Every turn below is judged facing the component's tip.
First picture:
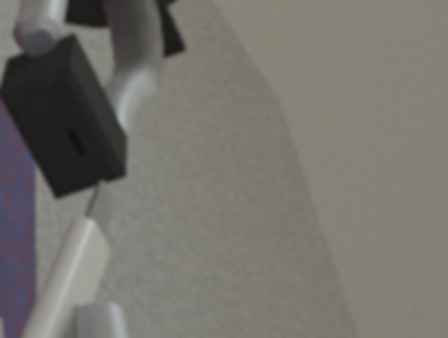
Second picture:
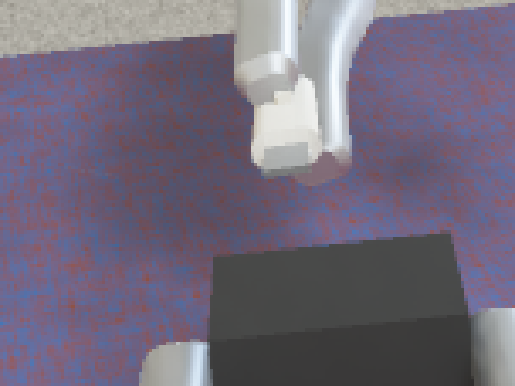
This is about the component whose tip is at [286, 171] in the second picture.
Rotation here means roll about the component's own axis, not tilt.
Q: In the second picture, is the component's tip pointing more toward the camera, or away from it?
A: Toward
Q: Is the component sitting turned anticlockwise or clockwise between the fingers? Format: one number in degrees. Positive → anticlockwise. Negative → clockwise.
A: -21.2
